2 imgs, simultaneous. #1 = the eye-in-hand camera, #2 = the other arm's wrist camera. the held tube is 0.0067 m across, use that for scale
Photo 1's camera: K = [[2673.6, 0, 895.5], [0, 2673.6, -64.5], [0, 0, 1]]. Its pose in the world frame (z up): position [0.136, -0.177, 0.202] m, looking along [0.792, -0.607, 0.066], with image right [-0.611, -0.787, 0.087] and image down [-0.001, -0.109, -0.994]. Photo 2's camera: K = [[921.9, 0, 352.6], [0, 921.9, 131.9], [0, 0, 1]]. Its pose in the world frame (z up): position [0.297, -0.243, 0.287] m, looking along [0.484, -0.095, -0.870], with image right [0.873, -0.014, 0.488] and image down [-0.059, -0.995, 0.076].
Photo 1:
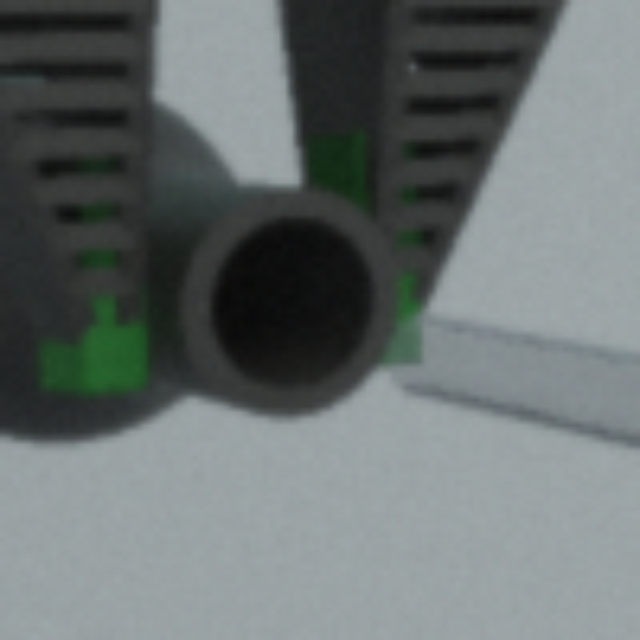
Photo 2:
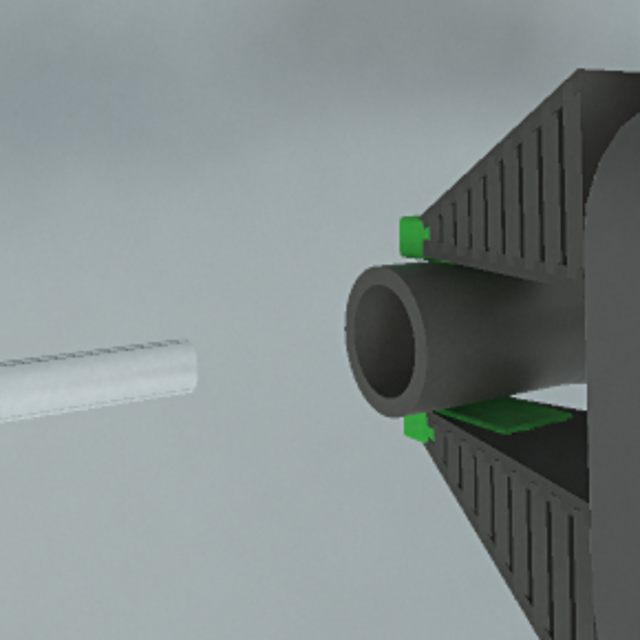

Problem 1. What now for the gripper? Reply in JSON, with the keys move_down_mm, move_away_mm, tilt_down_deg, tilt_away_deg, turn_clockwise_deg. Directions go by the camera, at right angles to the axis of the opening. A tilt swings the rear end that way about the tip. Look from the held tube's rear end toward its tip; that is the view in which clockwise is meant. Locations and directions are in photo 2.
{"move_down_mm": 0.5, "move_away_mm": -2.3, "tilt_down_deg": 0, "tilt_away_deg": 0, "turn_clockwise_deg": 0}
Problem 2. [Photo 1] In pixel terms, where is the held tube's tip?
[424, 355]
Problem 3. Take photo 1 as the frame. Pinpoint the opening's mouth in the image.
[293, 302]
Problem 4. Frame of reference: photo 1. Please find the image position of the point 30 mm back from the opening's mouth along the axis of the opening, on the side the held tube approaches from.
[434, 329]
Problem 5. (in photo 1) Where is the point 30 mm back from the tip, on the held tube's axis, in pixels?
[598, 391]
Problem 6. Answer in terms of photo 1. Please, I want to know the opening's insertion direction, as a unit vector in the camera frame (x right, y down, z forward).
[-0.57, 0.04, 0.82]
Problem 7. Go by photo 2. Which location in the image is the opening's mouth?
[383, 341]
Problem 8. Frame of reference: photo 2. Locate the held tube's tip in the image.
[187, 365]
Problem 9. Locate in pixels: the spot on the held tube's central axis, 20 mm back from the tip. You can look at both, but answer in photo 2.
[21, 388]
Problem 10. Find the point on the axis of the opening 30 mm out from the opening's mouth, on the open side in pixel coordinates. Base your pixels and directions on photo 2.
[177, 370]
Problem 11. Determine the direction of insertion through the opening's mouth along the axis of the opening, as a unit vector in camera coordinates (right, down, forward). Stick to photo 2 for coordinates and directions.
[0.85, 0.00, 0.52]
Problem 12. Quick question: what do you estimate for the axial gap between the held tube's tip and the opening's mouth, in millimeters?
28 mm
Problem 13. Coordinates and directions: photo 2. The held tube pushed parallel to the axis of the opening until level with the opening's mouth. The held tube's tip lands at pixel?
[374, 338]
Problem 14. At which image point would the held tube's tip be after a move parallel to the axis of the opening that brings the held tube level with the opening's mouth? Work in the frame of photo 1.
[294, 328]
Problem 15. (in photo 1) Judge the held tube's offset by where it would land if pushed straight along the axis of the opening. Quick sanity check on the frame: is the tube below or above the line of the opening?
Below
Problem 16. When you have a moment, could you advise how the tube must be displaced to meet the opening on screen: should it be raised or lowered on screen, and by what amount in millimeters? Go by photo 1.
Raised, 2 mm
